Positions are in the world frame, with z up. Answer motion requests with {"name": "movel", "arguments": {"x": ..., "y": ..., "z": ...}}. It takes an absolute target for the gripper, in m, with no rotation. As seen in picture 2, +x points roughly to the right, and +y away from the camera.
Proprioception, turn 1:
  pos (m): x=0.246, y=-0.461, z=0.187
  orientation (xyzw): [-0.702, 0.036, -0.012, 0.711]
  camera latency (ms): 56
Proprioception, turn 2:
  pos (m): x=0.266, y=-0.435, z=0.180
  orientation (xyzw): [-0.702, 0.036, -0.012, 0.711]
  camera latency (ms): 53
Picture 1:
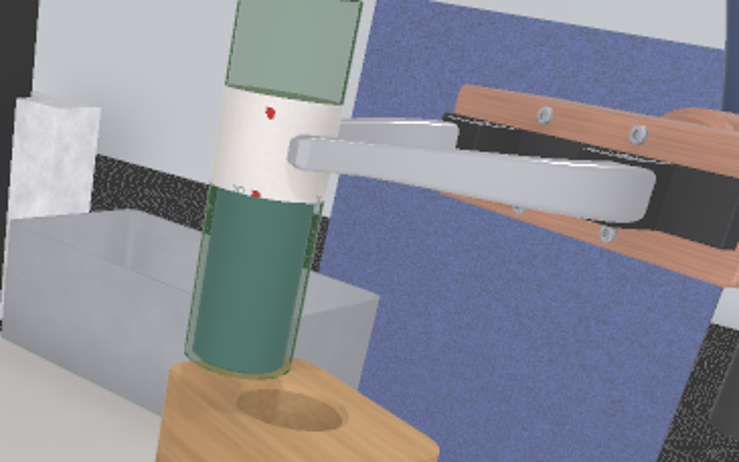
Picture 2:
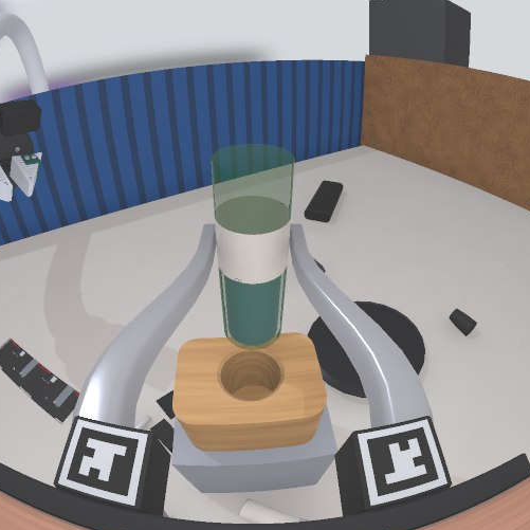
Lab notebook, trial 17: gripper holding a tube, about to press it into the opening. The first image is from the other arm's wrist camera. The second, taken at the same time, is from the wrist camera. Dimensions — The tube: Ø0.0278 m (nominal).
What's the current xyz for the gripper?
x=0.266, y=-0.435, z=0.180
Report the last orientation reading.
[-0.702, 0.036, -0.012, 0.711]
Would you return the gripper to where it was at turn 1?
{"name": "movel", "arguments": {"x": 0.246, "y": -0.461, "z": 0.187}}
